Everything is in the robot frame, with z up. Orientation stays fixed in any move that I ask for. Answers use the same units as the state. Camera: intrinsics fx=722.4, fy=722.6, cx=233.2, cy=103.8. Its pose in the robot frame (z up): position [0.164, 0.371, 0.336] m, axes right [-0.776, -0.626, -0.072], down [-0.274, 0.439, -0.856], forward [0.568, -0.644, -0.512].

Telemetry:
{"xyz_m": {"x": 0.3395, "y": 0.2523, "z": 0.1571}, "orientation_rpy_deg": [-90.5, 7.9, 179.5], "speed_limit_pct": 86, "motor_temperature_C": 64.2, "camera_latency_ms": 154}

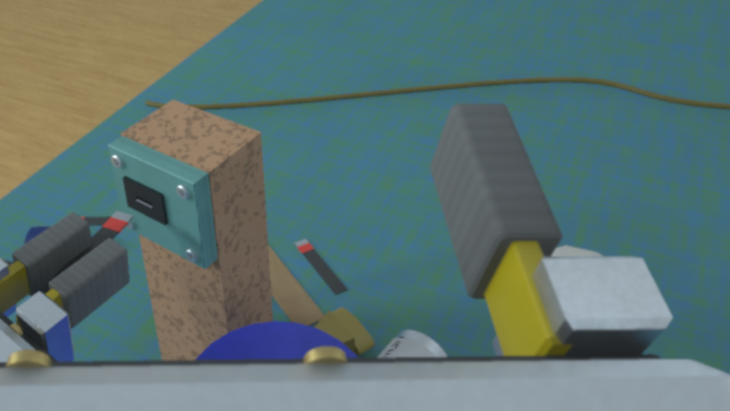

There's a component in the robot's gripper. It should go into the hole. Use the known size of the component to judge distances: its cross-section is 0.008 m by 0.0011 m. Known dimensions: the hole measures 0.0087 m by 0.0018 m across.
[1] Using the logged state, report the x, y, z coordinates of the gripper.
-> {"x": 0.3395, "y": 0.2523, "z": 0.1571}

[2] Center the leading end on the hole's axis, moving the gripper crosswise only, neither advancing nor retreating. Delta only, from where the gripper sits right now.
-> {"x": 0.0013, "y": 0.0000, "z": -0.0017}

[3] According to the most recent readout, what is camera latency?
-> 154 ms
